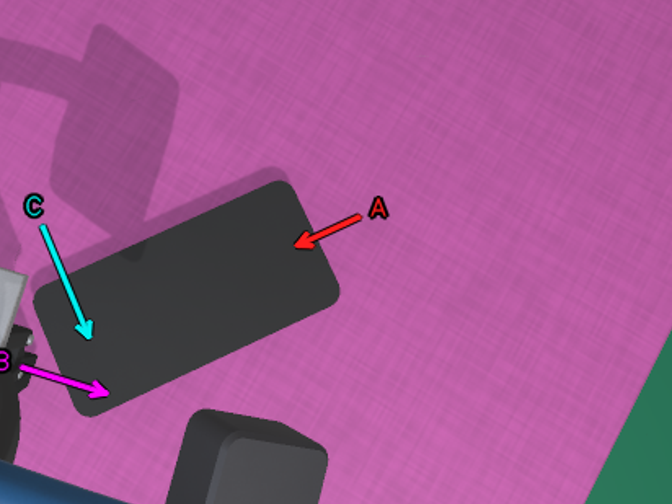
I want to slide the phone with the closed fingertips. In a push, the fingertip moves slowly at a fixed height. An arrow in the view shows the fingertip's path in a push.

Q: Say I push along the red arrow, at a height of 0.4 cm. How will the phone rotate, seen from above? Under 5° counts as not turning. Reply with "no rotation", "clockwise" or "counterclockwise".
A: no rotation

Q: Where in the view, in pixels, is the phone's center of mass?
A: (187, 295)

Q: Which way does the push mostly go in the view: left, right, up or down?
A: left

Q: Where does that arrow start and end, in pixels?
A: From (358, 217) to (297, 245)
